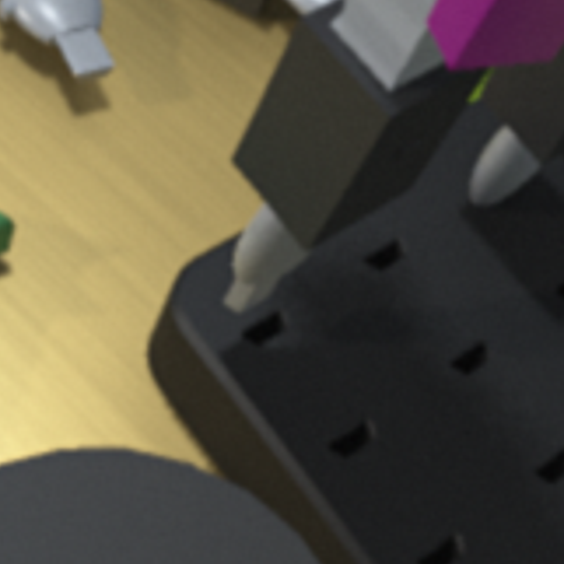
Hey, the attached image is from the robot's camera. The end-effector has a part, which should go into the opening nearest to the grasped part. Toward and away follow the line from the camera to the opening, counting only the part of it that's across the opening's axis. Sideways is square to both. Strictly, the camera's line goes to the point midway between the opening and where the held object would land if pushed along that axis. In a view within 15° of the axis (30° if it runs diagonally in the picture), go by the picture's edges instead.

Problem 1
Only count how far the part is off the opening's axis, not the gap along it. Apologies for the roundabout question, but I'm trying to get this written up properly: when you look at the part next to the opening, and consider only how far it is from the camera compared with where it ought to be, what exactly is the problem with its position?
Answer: It's too close to the camera

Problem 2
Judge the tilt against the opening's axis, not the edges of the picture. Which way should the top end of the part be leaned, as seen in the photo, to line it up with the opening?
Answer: Left

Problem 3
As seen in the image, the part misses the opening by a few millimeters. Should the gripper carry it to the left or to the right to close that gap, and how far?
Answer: To the right, 4.4 mm

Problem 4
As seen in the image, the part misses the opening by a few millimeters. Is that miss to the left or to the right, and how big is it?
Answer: To the left, 4.4 mm
